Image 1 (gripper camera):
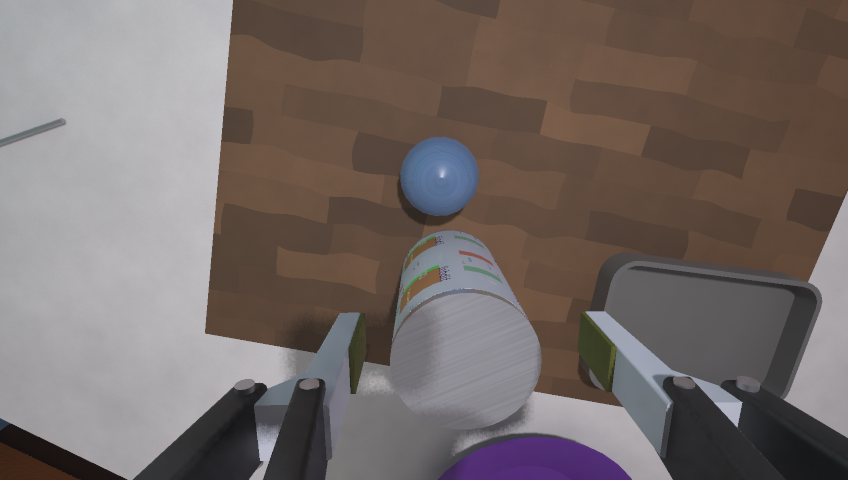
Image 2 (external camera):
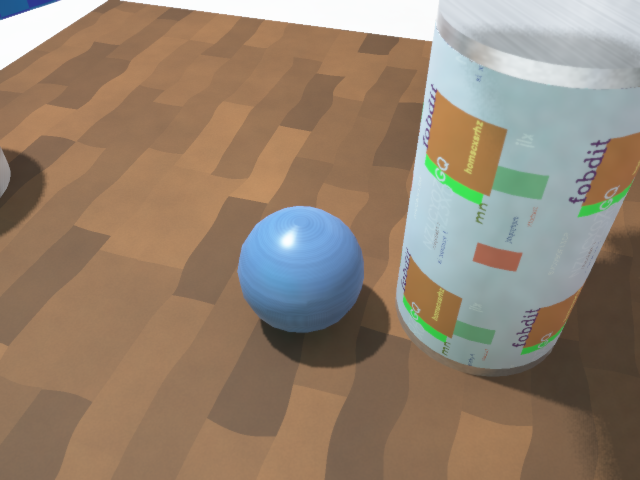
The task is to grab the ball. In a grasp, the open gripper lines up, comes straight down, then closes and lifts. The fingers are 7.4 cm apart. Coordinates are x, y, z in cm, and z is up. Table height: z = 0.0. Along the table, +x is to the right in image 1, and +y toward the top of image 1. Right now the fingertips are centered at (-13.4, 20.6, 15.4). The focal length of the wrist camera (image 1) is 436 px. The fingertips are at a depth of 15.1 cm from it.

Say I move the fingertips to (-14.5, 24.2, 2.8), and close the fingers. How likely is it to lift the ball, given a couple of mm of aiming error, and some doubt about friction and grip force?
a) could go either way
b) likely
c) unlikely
b

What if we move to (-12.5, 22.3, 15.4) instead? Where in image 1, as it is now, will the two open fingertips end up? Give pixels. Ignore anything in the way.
(390, 285) and (609, 284)

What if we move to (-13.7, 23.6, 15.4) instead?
(353, 249) and (576, 247)
